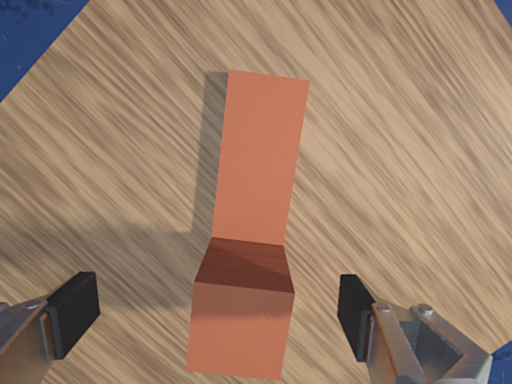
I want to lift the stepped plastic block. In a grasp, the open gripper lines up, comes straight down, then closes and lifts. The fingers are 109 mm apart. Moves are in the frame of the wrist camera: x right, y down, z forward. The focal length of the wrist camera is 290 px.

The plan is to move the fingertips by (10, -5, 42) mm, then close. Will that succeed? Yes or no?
Yes

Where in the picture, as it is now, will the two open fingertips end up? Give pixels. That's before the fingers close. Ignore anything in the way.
(152, 259) and (334, 261)

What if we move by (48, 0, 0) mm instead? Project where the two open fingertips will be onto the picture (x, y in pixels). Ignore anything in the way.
(205, 293) and (444, 295)

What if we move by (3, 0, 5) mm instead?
(111, 290) and (342, 292)

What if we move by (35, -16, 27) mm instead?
(189, 246) and (388, 248)

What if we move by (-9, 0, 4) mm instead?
(84, 290) and (317, 292)
